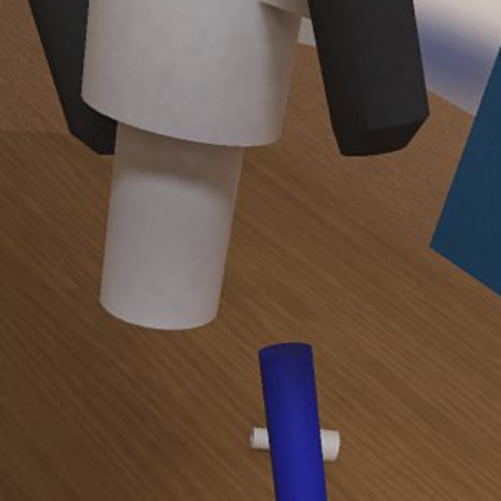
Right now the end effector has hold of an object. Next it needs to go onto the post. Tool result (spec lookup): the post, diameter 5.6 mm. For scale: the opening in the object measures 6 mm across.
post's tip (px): (285, 349)
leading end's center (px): (159, 306)
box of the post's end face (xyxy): [258, 342, 311, 357]
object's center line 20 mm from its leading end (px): (189, 80)
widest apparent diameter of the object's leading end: 118 px
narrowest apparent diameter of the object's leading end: 48 px
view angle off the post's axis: 75°
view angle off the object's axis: 64°
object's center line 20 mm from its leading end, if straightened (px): (124, 68)
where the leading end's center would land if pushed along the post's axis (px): (173, 396)

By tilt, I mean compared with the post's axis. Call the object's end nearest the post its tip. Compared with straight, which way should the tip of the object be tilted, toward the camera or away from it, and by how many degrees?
Toward the camera, 14°

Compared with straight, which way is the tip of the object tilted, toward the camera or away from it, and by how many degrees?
Away from the camera, 14°

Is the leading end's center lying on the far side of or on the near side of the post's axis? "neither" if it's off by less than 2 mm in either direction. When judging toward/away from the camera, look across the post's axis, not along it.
near side

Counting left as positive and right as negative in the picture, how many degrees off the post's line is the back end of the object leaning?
-14°

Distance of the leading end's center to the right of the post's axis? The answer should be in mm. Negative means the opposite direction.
-10.9

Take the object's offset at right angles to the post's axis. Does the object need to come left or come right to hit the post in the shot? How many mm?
Right, 10.9 mm
